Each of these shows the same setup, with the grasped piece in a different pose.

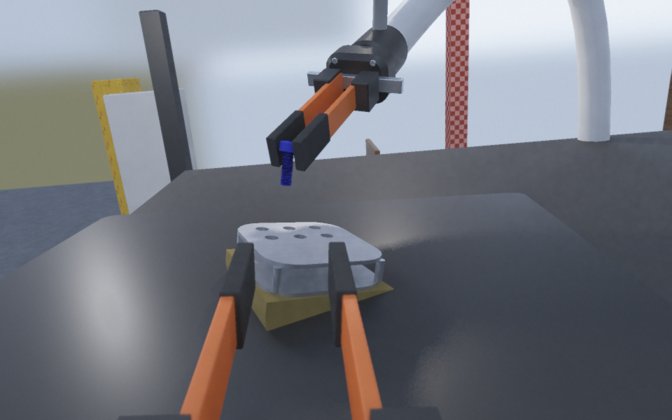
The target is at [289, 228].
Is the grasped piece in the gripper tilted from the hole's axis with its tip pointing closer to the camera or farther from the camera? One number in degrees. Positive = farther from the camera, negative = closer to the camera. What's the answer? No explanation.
0
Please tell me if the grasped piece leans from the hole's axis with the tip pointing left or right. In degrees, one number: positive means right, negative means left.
0
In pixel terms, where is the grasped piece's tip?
[285, 185]
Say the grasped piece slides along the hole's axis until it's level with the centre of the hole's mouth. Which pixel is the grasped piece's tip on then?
[282, 225]
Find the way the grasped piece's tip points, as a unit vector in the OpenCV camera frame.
[-0.11, 0.97, 0.21]

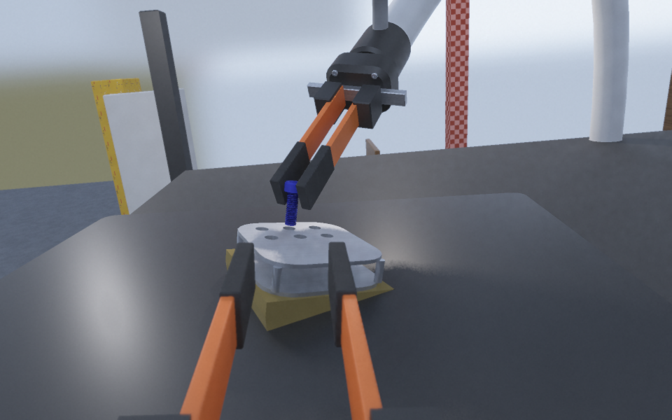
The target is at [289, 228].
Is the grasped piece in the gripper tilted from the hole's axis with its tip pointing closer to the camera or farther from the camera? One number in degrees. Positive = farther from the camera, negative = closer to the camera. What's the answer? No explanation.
0
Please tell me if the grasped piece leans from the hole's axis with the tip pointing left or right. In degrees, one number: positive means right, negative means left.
0
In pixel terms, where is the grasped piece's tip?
[290, 224]
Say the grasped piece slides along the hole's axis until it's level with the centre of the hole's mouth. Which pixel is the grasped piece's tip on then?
[290, 227]
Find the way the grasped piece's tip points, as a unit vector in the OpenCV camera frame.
[-0.11, 0.97, 0.21]

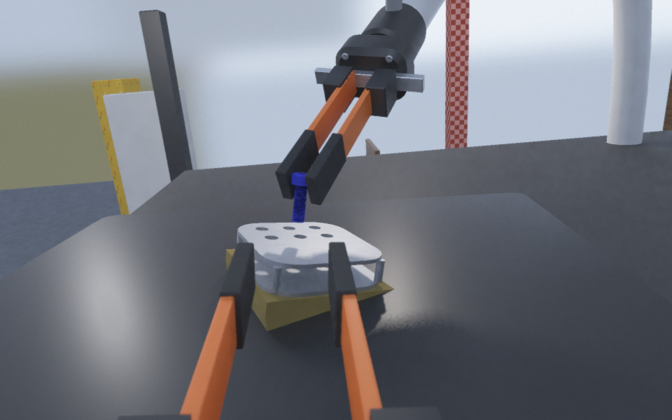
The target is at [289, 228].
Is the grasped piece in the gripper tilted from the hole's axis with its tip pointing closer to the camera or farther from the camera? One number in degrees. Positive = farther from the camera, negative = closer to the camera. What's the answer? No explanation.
0
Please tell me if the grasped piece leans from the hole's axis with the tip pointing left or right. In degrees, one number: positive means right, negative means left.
0
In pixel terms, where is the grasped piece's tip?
[298, 221]
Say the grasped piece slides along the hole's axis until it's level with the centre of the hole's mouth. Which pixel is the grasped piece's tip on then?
[296, 241]
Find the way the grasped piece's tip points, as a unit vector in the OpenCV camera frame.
[-0.11, 0.97, 0.21]

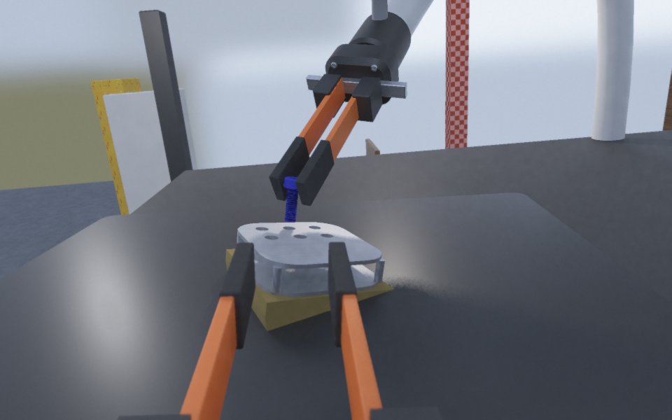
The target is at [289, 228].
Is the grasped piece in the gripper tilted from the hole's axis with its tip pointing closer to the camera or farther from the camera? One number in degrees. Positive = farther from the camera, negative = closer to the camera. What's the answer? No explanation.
0
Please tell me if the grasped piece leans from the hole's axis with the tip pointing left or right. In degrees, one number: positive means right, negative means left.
0
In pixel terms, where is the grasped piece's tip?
[290, 220]
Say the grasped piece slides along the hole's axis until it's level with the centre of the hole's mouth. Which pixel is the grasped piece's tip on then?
[289, 228]
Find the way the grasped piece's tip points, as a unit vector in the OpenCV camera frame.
[-0.11, 0.97, 0.21]

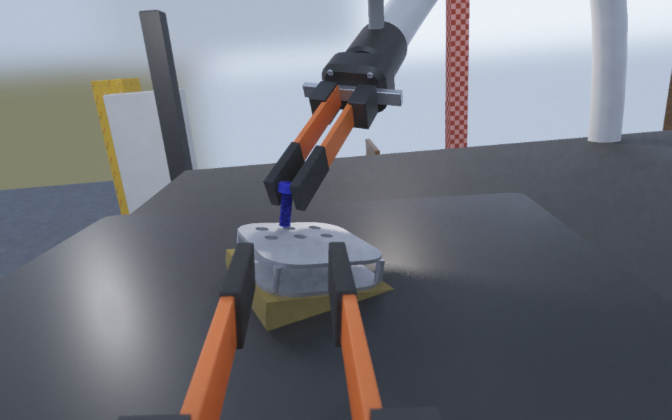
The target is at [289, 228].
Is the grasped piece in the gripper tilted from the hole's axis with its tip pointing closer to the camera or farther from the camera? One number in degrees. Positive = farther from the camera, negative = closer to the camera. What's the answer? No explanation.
0
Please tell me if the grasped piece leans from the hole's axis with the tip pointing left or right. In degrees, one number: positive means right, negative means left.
0
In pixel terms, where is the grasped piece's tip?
[284, 225]
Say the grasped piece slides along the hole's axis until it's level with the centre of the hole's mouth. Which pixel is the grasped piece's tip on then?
[284, 228]
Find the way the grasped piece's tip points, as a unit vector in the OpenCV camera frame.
[-0.10, 0.97, 0.21]

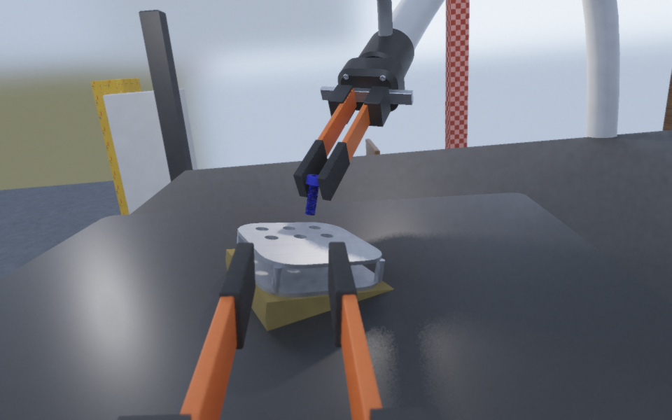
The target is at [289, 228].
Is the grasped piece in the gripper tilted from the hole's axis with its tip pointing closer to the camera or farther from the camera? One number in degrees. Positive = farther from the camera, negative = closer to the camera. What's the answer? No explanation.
+1
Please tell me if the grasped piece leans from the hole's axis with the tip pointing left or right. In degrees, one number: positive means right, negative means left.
-2
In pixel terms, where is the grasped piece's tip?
[309, 214]
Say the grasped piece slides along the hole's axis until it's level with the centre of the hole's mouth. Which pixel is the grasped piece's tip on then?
[309, 218]
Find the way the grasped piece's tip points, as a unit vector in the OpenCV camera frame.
[-0.15, 0.96, 0.23]

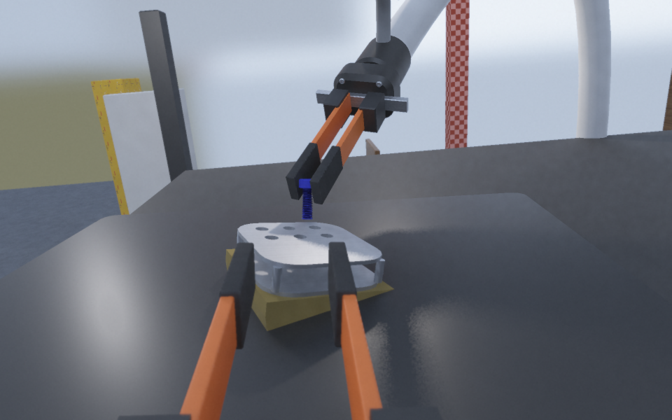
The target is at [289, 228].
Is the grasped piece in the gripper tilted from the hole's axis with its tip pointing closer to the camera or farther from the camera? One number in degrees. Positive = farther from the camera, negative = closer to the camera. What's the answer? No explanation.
-7
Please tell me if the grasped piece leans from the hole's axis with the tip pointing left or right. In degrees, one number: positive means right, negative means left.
+5
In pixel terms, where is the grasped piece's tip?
[307, 218]
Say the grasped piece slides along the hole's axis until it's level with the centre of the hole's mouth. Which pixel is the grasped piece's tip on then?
[307, 220]
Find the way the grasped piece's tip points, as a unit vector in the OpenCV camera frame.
[-0.01, 0.99, 0.10]
